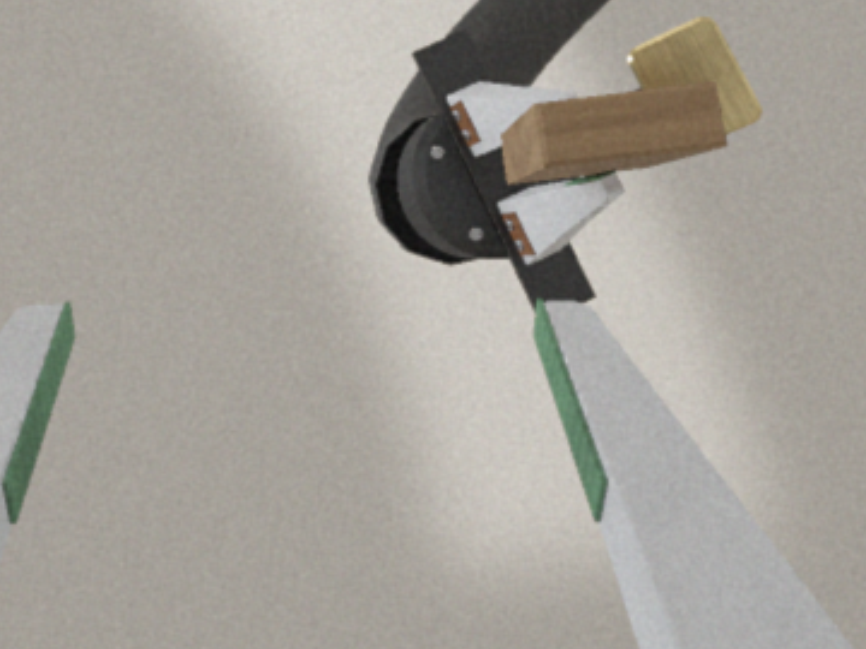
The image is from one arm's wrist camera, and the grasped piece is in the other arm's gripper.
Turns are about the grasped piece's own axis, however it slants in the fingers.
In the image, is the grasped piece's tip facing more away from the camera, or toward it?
Toward

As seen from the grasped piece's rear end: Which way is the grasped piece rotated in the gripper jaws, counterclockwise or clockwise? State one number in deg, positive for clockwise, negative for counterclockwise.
-18

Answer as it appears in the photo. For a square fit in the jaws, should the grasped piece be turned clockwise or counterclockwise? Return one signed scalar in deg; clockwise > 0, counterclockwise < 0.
-18

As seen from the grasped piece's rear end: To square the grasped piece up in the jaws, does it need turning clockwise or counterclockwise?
Clockwise

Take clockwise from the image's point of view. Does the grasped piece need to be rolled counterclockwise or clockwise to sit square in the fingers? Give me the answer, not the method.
Counterclockwise
